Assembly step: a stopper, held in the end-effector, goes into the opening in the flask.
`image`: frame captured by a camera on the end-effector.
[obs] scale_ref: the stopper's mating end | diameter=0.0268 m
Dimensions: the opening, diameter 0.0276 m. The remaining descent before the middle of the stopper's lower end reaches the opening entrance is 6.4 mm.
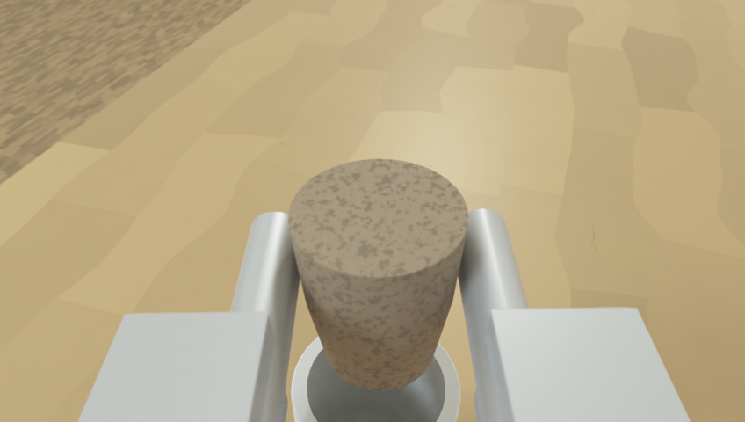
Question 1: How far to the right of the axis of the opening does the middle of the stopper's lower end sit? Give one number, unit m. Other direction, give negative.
+0.0003
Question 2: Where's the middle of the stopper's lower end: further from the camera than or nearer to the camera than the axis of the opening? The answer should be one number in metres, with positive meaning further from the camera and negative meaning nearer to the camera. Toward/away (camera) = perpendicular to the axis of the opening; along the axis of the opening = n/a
+0.0054
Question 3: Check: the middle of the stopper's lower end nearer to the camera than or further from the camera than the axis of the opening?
Further
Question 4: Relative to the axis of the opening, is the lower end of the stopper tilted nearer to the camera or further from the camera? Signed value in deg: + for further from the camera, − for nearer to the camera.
-0.1
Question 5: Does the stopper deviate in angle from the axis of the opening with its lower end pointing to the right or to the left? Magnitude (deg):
2.1° right
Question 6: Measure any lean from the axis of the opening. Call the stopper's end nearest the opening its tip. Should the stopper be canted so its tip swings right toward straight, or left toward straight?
Left
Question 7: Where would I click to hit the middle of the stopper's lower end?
(379, 341)
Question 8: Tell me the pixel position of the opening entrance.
(376, 383)
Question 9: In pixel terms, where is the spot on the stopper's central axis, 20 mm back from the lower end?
(378, 272)
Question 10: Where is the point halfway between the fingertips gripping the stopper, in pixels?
(378, 236)
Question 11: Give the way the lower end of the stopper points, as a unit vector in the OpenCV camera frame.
[0.02, 0.76, 0.65]
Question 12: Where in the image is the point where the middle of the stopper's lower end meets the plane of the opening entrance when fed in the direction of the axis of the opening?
(378, 360)
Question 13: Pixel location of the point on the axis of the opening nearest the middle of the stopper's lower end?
(377, 364)
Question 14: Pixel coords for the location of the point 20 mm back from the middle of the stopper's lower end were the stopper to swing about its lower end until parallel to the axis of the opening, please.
(383, 272)
